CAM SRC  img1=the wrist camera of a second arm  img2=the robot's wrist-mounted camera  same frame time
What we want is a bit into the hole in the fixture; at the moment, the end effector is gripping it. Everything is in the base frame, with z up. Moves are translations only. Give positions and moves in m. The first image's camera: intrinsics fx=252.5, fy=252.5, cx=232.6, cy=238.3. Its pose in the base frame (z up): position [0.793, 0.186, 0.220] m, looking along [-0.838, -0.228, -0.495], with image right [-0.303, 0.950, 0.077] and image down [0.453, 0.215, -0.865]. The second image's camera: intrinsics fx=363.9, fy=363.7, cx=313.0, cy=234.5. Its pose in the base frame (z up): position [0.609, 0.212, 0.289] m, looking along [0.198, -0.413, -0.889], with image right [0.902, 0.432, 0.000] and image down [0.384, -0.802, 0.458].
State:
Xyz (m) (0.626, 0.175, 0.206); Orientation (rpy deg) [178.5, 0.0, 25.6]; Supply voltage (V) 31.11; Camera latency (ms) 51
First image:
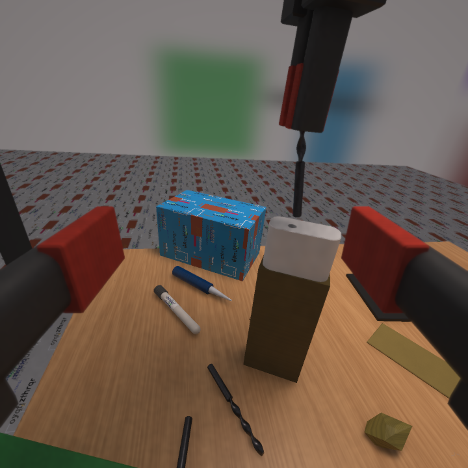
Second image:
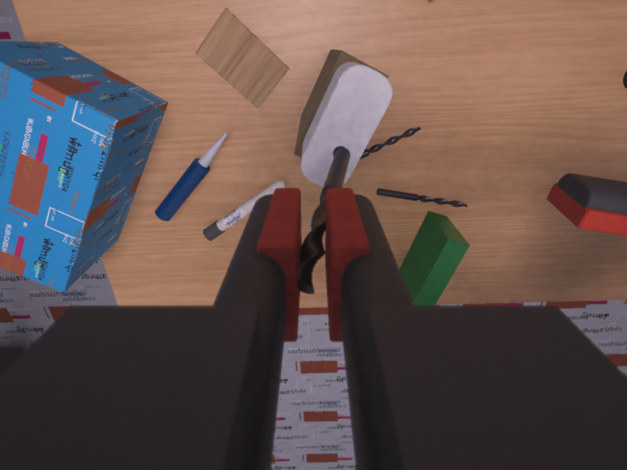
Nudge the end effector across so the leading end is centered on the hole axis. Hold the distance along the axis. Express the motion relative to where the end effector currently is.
(0.000, -0.002, 0.000)
